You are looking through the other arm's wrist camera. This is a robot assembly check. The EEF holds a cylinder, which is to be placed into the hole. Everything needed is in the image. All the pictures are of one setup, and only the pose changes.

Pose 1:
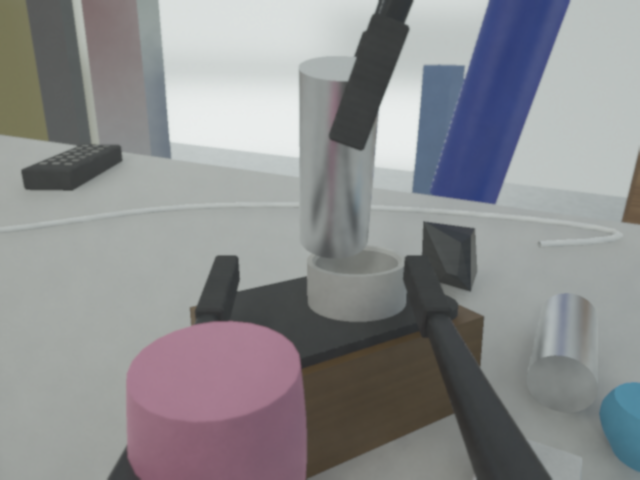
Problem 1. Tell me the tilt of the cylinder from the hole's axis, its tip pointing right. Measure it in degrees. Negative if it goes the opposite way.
-3
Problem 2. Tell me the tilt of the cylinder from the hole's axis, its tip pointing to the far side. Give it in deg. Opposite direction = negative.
19
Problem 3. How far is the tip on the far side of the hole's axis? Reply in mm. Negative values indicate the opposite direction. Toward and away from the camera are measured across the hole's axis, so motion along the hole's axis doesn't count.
-5.6
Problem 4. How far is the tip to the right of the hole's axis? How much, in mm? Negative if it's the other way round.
-6.1
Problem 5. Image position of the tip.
(333, 237)
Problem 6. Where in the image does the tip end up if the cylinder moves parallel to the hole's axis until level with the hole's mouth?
(334, 265)

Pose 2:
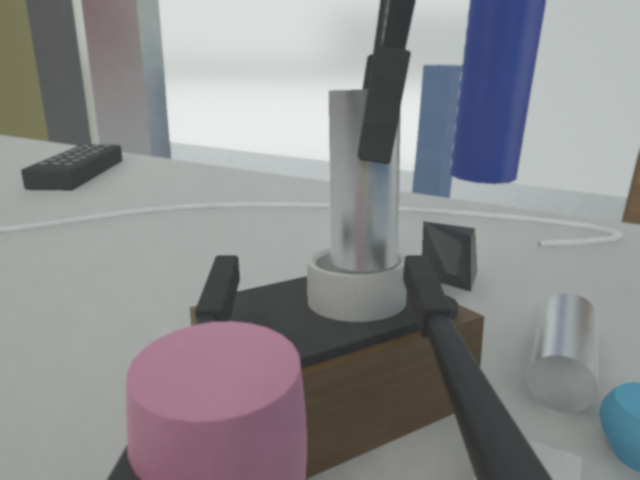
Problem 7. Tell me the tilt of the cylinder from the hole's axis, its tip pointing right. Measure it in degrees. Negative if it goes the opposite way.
0
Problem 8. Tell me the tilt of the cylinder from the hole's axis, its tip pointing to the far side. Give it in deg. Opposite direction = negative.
0
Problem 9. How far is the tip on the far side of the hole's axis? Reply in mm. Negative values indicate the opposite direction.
-3.7
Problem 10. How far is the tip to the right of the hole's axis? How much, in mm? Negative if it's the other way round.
2.0
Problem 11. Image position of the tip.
(364, 260)
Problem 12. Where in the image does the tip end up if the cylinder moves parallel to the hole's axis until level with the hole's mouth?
(364, 263)

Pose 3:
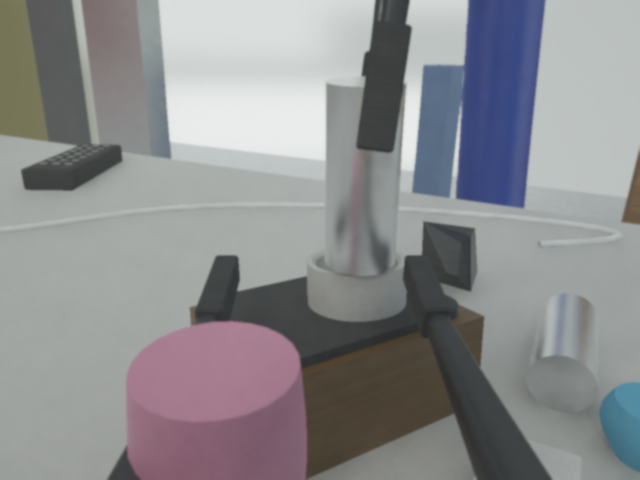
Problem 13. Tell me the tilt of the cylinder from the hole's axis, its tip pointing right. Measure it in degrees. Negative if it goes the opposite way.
-2
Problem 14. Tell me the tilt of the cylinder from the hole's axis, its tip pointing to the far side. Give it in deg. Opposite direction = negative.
8
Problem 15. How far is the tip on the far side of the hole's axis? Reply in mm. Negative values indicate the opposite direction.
-9.2
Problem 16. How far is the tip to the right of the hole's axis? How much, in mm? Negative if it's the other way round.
0.8
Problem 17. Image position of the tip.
(359, 259)
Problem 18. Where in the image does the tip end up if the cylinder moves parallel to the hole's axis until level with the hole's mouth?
(359, 270)

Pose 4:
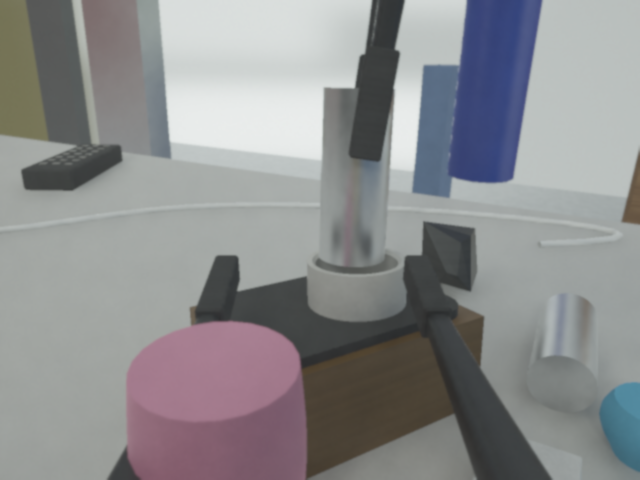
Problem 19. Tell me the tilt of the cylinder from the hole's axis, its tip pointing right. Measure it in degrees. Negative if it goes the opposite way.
-3
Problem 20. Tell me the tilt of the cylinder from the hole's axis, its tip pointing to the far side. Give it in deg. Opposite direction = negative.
0
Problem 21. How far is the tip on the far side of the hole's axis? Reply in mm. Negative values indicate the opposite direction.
-1.2
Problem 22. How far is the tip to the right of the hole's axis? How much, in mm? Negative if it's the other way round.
-1.4
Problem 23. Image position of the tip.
(351, 255)
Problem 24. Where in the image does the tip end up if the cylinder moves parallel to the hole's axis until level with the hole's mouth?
(351, 260)
